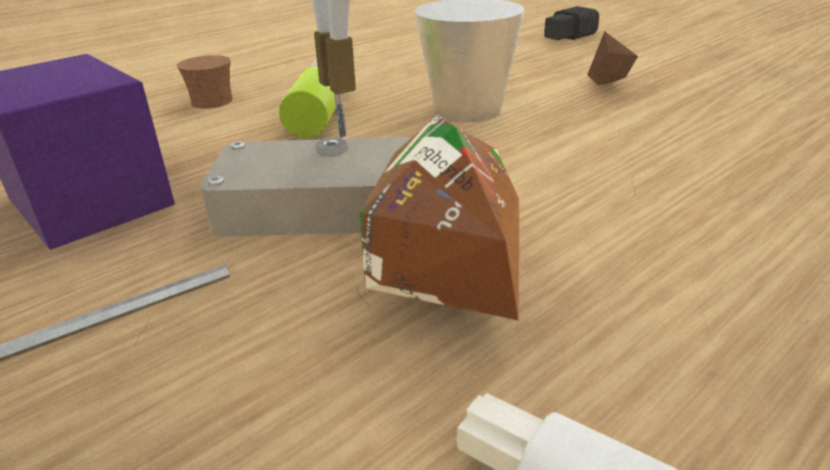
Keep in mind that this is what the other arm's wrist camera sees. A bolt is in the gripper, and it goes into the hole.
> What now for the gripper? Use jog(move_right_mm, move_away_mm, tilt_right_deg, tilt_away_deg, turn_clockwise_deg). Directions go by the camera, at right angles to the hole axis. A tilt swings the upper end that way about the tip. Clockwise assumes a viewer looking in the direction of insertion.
jog(-4.7, -2.1, 1, -1, 0)
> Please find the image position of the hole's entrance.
(331, 142)
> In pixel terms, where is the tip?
(342, 136)
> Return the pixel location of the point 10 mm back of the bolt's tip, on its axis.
(339, 110)
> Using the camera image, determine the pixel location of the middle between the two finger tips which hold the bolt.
(337, 87)
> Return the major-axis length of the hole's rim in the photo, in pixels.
12
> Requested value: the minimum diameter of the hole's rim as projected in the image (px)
5
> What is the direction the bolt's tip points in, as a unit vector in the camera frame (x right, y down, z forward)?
[0.05, 0.86, 0.51]
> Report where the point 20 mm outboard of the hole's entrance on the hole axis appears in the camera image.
(325, 90)
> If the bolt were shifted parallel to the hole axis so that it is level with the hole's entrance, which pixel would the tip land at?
(343, 139)
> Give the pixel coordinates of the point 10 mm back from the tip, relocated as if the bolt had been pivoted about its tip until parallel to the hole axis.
(340, 110)
